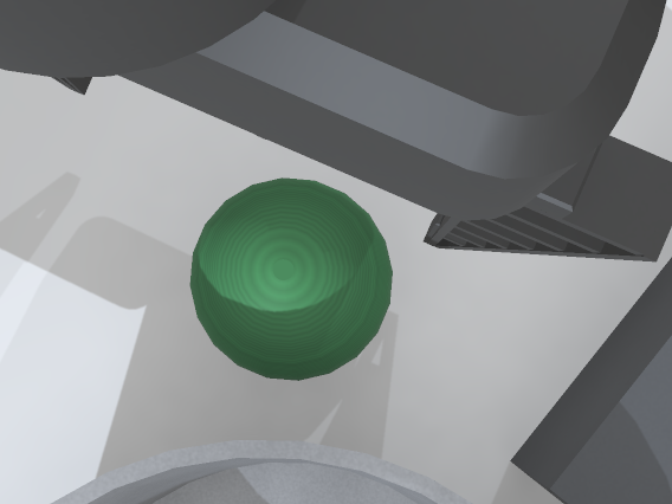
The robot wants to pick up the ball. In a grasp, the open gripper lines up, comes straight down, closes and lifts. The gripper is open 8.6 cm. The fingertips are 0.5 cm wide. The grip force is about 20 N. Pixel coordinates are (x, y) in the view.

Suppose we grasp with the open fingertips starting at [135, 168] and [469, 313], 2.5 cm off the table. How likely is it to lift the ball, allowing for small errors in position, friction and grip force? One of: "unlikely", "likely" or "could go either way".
could go either way
